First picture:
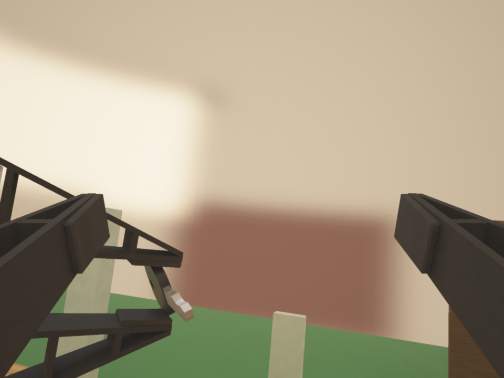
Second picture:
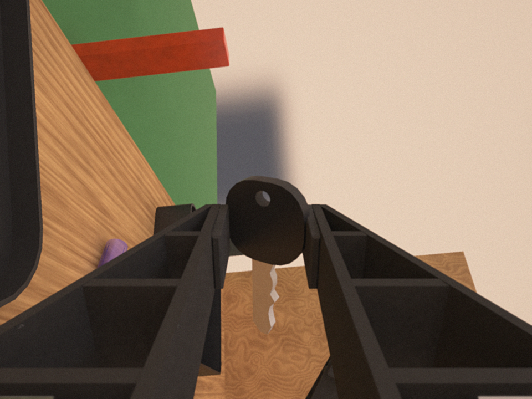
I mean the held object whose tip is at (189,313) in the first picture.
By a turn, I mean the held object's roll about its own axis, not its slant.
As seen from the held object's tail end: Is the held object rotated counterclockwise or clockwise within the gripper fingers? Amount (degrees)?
28 deg clockwise
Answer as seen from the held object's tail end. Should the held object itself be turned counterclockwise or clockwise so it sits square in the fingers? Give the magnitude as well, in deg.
28 deg counterclockwise
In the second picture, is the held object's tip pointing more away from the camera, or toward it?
Away
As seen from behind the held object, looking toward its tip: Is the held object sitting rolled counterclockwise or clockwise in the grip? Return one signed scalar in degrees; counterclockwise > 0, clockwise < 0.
-28
